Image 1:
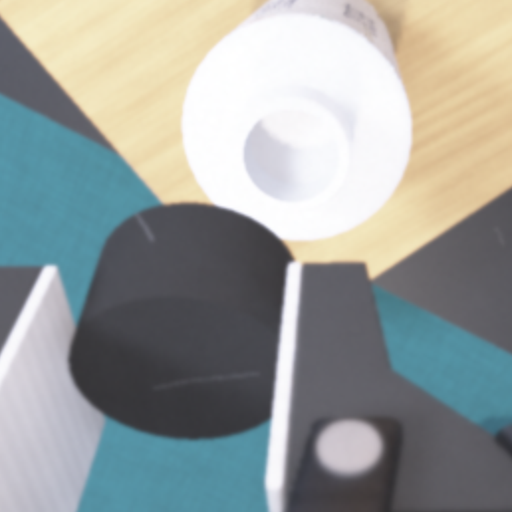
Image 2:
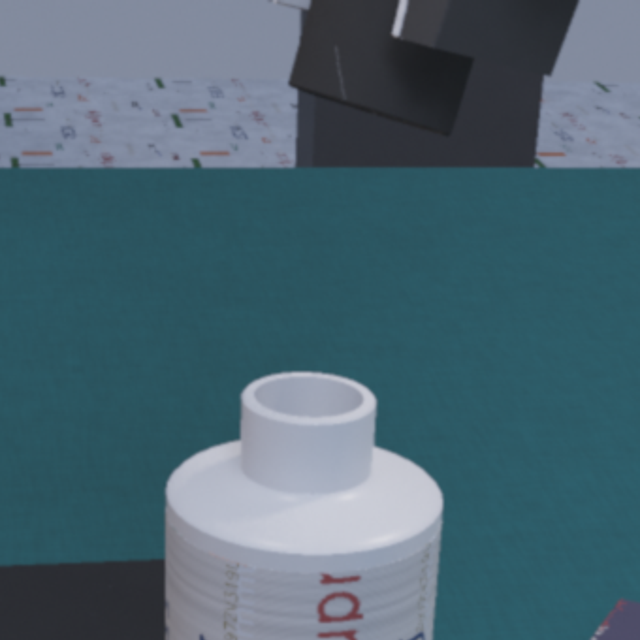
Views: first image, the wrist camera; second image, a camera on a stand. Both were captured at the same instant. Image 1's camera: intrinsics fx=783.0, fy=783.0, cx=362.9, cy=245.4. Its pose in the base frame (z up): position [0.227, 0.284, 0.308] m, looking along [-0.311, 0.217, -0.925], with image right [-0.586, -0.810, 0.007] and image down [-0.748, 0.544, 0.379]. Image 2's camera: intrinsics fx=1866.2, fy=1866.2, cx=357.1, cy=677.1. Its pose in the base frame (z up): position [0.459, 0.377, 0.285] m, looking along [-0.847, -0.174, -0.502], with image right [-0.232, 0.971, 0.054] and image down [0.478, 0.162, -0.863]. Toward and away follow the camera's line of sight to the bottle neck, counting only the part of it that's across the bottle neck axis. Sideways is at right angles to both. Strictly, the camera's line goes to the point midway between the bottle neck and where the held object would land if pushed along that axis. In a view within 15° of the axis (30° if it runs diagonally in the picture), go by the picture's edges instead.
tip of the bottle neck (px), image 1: (290, 157)
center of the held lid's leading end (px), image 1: (201, 277)
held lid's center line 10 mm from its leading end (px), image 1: (189, 341)
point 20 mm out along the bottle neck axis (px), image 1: (280, 195)
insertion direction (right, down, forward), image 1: [-0.01, -0.38, 0.93]
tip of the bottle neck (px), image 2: (309, 396)
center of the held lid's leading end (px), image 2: (369, 111)
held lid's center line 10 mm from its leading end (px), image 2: (390, 37)
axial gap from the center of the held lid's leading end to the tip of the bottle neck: 43.3 mm
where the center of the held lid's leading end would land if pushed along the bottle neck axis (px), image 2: (352, 408)
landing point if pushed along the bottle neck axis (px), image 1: (248, 170)

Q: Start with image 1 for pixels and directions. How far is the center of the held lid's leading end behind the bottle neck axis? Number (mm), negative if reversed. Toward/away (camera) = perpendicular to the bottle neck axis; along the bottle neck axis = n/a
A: +4.9

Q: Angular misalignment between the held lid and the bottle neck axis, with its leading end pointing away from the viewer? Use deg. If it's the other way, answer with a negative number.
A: -18

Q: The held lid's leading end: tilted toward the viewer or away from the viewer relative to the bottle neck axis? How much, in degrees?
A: toward, 18°

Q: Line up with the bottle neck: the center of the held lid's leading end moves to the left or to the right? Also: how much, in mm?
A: right, 5.8 mm

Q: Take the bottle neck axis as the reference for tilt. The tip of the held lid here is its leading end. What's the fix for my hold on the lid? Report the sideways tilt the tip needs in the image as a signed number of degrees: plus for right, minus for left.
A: 8°

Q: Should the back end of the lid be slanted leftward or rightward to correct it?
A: It should be slanted leftward.
